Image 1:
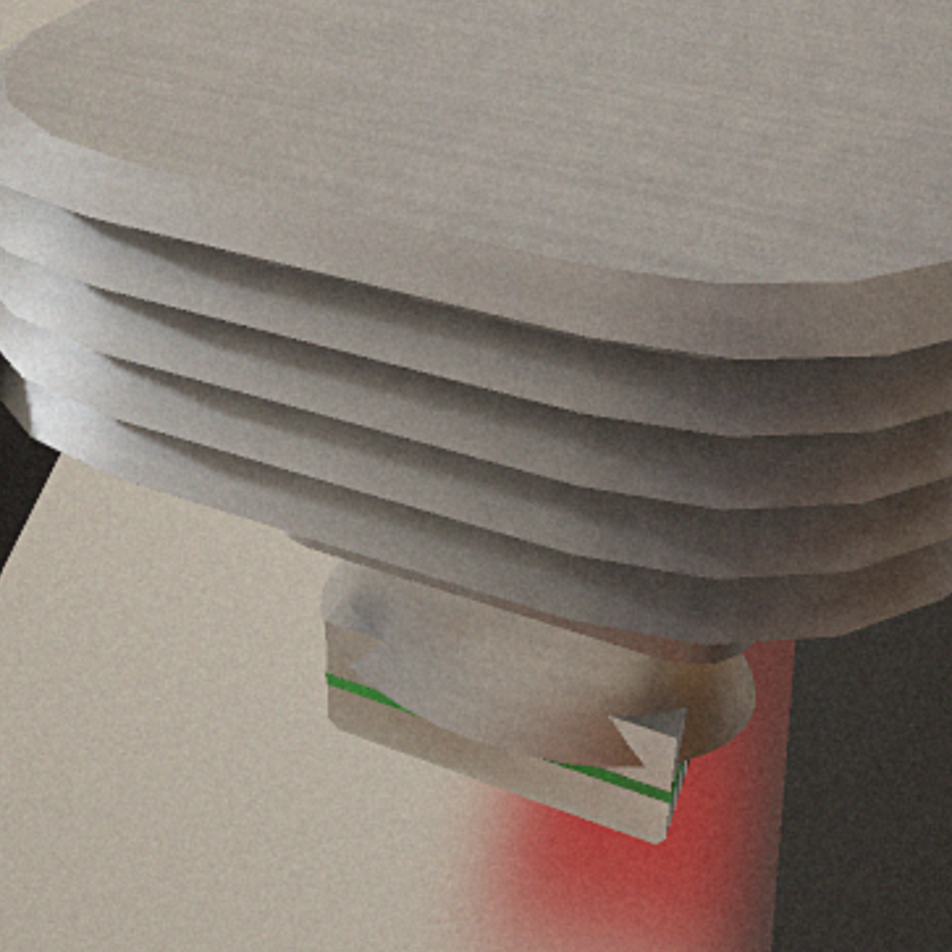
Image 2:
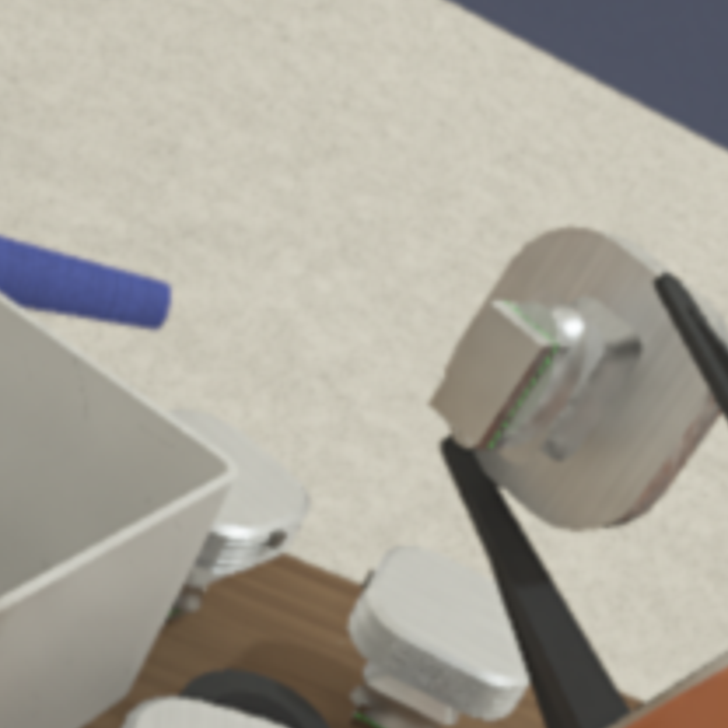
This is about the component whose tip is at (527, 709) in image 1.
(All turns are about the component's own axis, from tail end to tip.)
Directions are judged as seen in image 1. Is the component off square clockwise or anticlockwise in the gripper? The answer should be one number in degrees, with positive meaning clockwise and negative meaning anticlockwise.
20

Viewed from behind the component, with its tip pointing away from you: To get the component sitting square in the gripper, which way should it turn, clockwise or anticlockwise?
anticlockwise

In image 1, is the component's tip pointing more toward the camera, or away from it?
away

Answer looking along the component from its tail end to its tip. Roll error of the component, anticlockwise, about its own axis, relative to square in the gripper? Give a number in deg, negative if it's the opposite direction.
-20

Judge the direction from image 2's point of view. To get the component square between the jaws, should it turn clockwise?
yes
